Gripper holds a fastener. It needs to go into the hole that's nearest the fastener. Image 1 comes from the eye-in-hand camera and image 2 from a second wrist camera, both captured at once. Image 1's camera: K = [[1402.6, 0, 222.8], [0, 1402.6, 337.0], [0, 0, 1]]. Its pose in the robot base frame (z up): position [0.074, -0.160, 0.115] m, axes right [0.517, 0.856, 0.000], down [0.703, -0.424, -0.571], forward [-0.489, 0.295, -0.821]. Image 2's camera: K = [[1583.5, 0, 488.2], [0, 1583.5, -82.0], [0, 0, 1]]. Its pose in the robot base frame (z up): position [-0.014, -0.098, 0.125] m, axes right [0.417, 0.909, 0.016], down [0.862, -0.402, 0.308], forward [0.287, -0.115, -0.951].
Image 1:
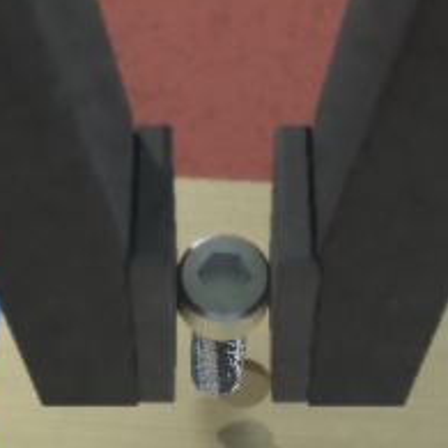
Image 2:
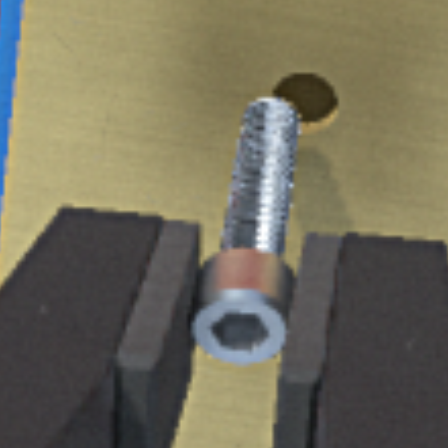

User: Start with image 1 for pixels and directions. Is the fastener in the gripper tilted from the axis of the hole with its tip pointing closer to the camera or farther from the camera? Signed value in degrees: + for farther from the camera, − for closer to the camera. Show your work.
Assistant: If it were straight, the fastener would be seen about 33° from end-on
It's seen about 19° from end-on
Its rear end leans 33 - 19 = 14° closer to the camera, so its tip points farther from the camera
Final answer: 14
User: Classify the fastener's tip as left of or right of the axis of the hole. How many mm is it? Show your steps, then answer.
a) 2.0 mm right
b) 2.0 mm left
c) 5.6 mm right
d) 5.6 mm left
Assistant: Tip at (215, 373), hole at (241, 382)
Gap along the axis ≈ 2.0 mm
Pushed straight in, it lands at (216, 387)
Its miss has a component of 25.9 px left
Scale that way ≈ 12.82 px/mm
Offset = 25.9 / 12.82 = 2.0 mm
Final answer: b
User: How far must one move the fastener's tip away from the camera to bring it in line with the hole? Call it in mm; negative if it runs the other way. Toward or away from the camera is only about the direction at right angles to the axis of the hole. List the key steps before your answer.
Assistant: Image 1: tip at (215, 373), hole at (241, 382)
Image 2: tip at (271, 119), hole at (304, 103)
Let g be the gap along the axis, d the offset away from image 1's camera, and s the offset to the right in image 1
s ≈ -2.0 mm
In image 1 it looks 0.6 mm out along the axis: 0.54 g + 0.84 d + 0.01 s = 0.6
In image 2 it looks 1.5 mm out along the axis: 0.43 g - 0.9 d - 0.11 s = 1.5
Solving: g = 1.9 mm, d = -0.5 mm
Final answer: 0.5
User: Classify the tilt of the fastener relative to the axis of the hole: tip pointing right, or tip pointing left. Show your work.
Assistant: Tip at (215, 373)
10 mm back along its center line: (219, 327)
If it were straight, that would be at (215, 296)
The difference has a component of 5.0 px right
At about 14.19 px/mm, that's 5.0 / 14.19 = 0.4 mm
Its rear end leans asin(0.4 / 10) = 2° that way, so its tip points left
Final answer: Left
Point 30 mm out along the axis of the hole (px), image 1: (247, 112)
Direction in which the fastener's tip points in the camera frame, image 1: [-0.03, 0.35, 0.94]
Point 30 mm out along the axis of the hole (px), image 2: (249, 346)
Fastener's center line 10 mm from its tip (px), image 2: (256, 220)
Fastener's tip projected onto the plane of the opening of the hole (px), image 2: (274, 106)
